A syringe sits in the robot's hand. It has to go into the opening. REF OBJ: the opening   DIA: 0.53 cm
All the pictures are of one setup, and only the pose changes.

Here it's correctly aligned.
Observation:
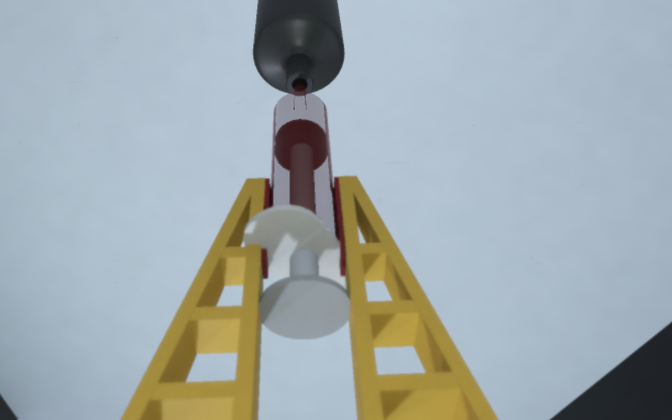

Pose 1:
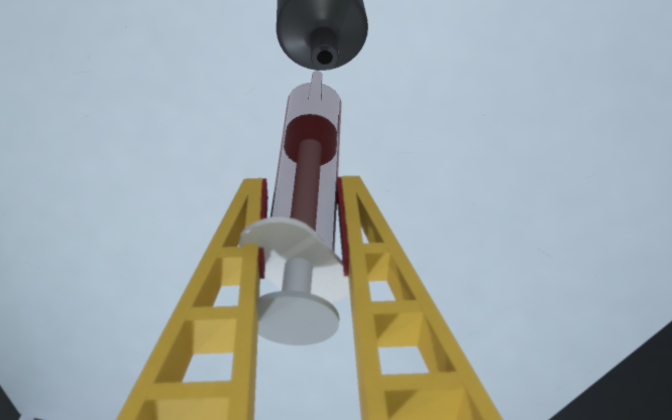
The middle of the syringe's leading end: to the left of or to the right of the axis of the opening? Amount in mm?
Left, 3 mm

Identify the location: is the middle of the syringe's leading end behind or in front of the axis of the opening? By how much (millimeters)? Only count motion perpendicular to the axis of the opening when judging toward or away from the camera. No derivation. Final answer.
Behind, 2 mm

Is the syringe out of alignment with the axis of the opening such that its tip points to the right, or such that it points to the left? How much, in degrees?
Right, 5.7 degrees

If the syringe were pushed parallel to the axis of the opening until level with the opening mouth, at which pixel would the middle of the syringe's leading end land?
(316, 64)

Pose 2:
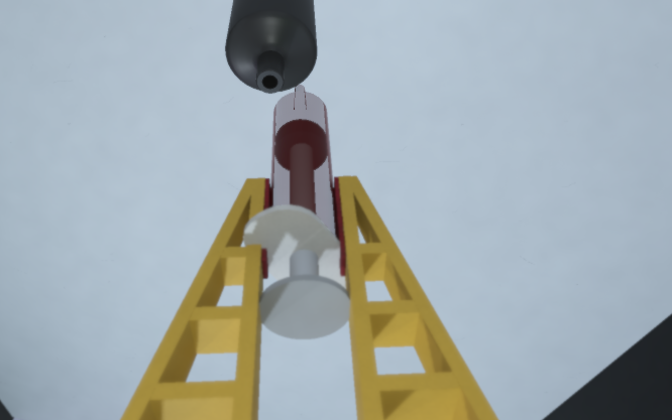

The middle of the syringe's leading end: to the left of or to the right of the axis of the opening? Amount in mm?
Right, 10 mm

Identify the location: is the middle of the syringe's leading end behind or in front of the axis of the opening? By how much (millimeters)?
0 mm

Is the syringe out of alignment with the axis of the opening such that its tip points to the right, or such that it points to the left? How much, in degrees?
0.0 degrees

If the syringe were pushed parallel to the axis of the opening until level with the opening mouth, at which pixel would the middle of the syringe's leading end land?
(299, 83)

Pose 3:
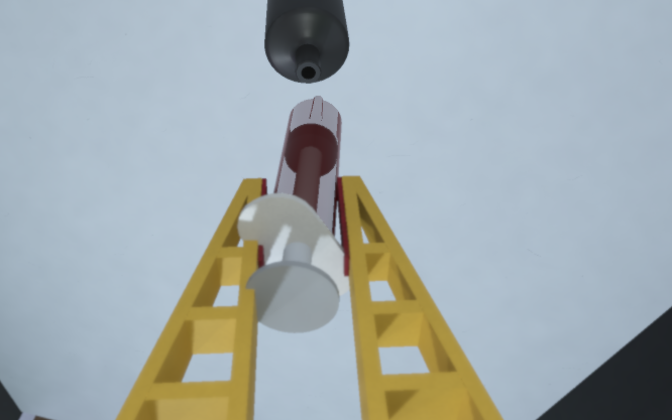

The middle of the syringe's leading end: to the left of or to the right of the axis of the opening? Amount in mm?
Right, 3 mm

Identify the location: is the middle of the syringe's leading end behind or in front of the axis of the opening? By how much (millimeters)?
In front, 1 mm

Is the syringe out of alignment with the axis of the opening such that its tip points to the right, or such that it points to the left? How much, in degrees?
Right, 5.4 degrees

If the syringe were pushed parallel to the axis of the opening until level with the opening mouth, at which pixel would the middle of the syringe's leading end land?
(316, 69)

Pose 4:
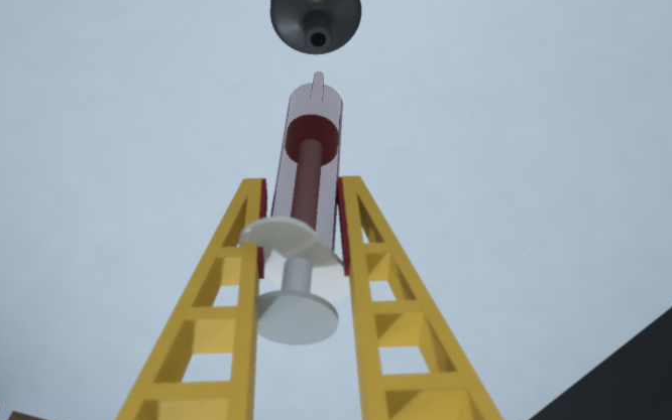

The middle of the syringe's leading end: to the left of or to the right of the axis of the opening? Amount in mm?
Left, 1 mm

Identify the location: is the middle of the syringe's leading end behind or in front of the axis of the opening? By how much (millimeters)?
Behind, 7 mm

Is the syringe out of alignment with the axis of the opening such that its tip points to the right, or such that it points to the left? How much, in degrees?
Right, 6.2 degrees

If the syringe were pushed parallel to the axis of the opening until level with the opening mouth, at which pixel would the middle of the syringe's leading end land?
(317, 57)

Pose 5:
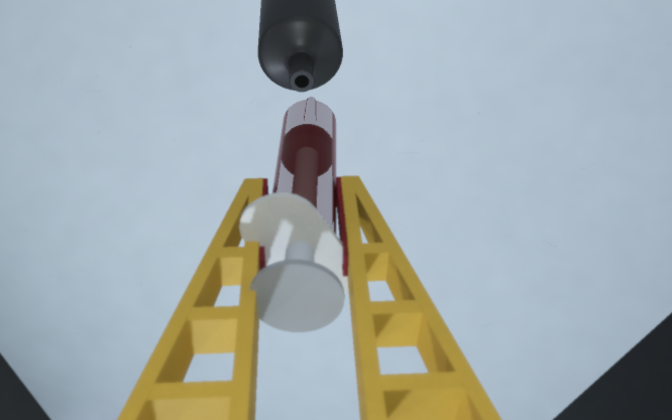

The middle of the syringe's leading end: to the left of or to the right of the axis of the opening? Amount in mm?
Right, 3 mm

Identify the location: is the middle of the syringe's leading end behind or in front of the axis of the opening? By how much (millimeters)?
In front, 3 mm

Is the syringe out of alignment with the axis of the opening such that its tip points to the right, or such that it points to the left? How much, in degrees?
Right, 3.8 degrees

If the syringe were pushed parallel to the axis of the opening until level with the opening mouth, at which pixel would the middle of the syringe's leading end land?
(309, 74)

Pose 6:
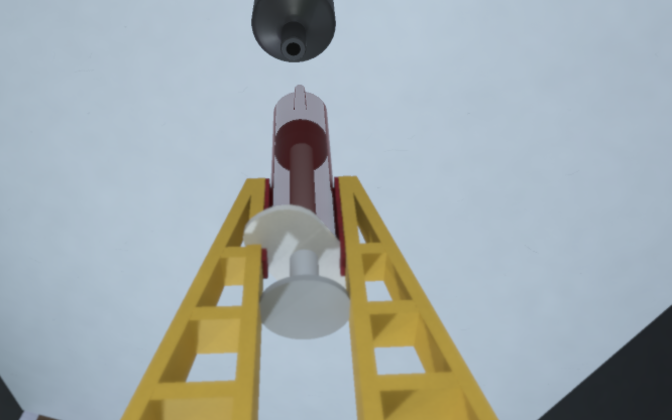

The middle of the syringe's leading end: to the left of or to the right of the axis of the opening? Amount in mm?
Right, 2 mm

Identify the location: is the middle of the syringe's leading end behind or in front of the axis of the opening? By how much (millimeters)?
0 mm

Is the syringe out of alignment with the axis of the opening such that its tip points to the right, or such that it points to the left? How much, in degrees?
Left, 0.7 degrees

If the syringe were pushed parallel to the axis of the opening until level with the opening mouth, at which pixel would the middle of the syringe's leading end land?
(299, 50)

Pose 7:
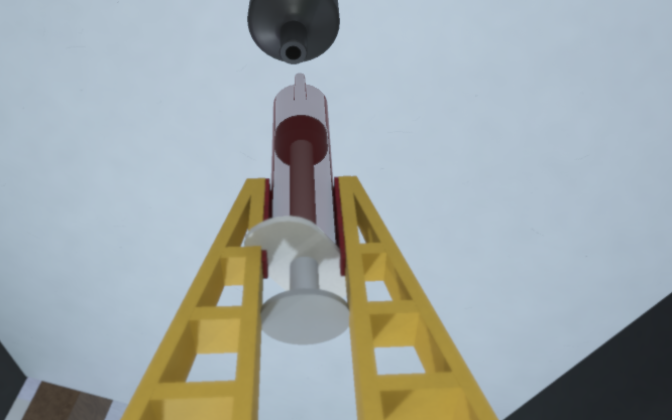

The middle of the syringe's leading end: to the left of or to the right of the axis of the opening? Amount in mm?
Right, 2 mm

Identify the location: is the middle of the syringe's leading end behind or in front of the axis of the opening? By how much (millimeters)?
Behind, 4 mm

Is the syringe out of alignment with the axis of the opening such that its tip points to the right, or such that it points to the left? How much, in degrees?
Left, 0.9 degrees

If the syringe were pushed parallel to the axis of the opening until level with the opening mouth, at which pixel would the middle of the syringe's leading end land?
(299, 62)
